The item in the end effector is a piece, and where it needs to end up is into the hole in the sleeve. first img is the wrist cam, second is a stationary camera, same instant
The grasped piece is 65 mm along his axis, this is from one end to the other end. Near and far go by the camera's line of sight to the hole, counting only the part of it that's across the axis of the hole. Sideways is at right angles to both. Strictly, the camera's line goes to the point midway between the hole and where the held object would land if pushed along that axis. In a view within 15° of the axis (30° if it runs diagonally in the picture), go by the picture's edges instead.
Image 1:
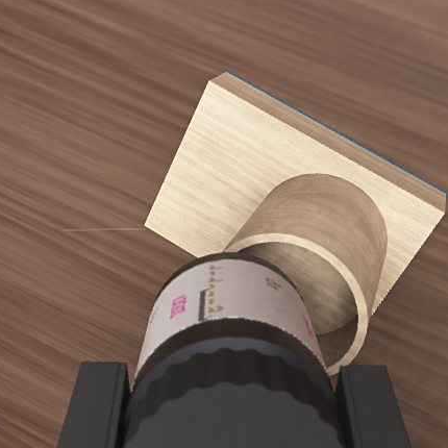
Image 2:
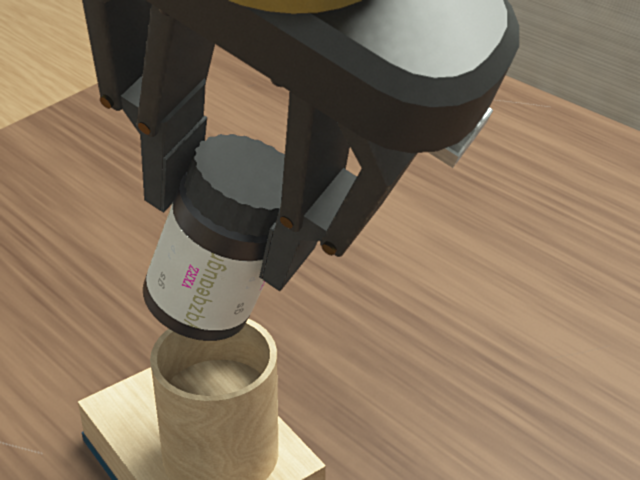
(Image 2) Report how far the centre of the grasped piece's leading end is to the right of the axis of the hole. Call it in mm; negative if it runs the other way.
-5.5
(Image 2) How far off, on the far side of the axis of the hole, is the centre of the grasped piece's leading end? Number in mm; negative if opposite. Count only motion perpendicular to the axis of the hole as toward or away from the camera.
9.3
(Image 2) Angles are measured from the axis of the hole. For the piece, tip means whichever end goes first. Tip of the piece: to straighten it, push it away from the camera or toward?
Toward
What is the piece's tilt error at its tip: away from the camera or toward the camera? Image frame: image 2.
The tip is off by 5° away from the camera.
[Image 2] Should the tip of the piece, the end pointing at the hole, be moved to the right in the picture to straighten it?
Yes
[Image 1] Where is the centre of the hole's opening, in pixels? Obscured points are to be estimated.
(282, 310)
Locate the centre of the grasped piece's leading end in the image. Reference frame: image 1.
(228, 324)
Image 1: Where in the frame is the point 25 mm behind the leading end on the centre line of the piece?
(230, 370)
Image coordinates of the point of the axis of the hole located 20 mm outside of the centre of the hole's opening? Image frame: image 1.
(263, 348)
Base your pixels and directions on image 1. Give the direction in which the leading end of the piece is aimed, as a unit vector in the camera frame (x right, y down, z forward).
[0.01, -0.23, 0.97]
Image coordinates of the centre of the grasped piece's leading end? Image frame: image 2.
(194, 303)
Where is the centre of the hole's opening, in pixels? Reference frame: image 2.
(213, 354)
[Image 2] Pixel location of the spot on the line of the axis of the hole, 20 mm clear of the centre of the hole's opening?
(210, 314)
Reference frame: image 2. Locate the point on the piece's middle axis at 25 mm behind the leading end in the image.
(214, 255)
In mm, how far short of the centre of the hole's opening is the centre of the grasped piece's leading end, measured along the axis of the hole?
18.2 mm
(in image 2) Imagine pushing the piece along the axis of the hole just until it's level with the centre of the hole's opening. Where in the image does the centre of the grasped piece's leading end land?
(198, 339)
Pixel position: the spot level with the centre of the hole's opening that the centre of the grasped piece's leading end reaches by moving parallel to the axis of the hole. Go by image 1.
(249, 291)
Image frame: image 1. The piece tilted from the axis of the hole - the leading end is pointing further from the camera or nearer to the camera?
Further
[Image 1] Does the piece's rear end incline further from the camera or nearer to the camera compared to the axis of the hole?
Nearer
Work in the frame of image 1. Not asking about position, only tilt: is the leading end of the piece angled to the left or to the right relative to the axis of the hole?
Left
